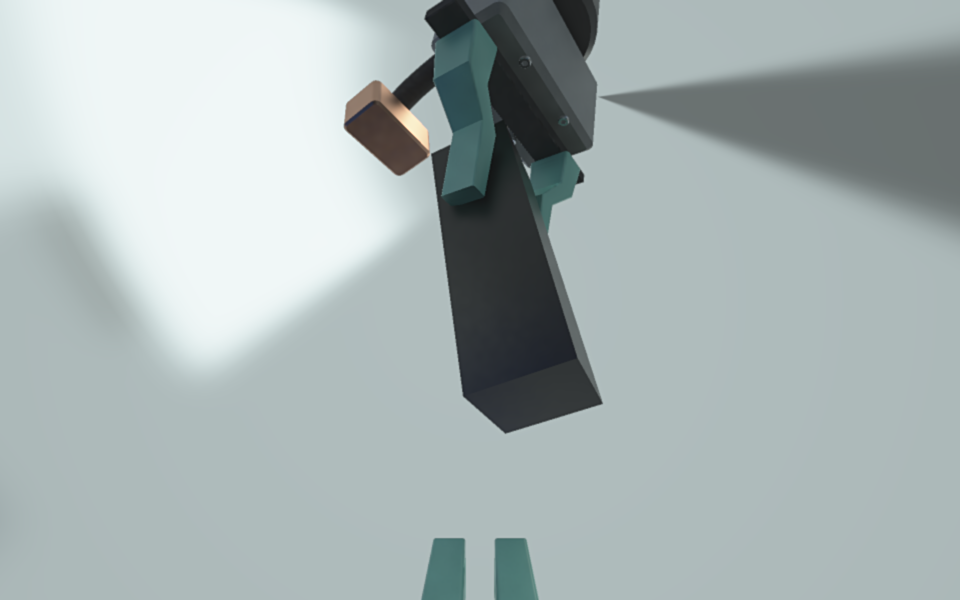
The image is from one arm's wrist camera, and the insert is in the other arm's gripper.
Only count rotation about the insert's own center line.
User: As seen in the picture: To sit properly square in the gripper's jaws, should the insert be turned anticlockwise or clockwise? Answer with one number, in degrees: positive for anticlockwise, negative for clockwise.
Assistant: 12
